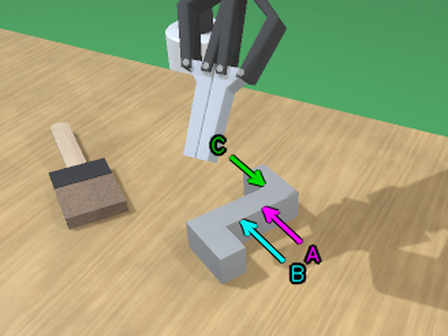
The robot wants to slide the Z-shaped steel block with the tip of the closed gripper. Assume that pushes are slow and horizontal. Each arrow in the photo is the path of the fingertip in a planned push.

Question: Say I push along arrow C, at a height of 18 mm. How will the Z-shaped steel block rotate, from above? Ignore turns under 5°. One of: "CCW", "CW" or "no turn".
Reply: CW
